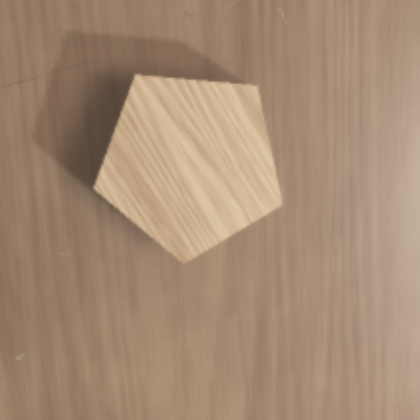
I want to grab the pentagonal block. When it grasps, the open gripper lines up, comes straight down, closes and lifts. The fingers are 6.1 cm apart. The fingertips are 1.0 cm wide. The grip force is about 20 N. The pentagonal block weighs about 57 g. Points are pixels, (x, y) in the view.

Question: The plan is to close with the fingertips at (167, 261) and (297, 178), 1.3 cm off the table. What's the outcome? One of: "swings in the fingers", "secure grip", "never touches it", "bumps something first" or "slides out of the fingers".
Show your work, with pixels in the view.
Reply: Way in: clear.
The fingers overlap it by 1.7 cm from their tips.
Width at the pads: 4.7 cm
Once gripped, the pads press on it about 20° from head-on.
Weight: about 57 g
Center of mass: (192, 162), 2.8 cm horizontally from the middle of where it's gripped
The pads can hold that.
Answer: secure grip
